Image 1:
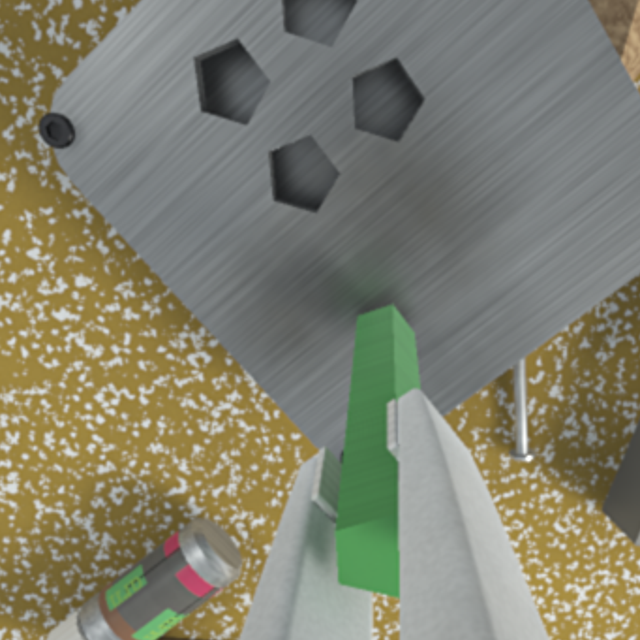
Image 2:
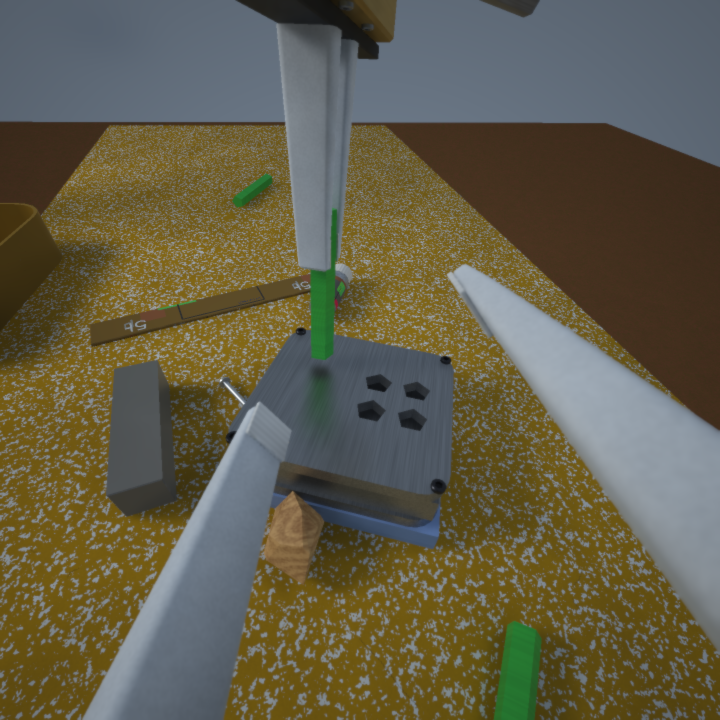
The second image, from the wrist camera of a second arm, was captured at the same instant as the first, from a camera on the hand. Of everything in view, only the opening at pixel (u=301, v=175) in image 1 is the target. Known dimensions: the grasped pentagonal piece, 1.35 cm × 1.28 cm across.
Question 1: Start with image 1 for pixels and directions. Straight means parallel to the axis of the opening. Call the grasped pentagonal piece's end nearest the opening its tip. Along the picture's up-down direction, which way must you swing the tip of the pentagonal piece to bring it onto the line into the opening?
Downward
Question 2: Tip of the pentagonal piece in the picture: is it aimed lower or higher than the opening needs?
higher
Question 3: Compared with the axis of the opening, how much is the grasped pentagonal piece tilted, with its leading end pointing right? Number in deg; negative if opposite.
2.1
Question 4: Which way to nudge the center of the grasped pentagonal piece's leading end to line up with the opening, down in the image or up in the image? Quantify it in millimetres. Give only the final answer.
up, 33.0 mm
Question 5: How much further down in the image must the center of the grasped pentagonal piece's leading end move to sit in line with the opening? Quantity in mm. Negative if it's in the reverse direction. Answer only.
-33.0
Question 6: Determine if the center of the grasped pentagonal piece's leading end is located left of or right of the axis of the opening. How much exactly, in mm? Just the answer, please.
right, 17.4 mm
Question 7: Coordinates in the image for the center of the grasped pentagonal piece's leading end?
(383, 333)
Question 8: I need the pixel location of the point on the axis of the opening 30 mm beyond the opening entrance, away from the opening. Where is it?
(289, 185)
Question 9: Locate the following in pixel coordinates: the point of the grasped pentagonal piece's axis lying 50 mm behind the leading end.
(382, 437)
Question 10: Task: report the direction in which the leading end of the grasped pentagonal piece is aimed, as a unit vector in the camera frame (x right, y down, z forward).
[0.00, -0.50, 0.87]
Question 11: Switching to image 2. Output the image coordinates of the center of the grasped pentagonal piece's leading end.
(321, 354)
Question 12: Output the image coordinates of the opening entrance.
(378, 382)
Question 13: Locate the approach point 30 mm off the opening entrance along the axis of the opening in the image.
(384, 340)
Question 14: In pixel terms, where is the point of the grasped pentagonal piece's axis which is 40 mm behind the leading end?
(321, 291)
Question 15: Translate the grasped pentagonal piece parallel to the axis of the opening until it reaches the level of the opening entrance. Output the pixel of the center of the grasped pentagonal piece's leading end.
(321, 363)
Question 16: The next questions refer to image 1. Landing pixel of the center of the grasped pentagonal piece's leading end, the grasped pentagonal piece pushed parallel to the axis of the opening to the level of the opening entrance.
(382, 325)
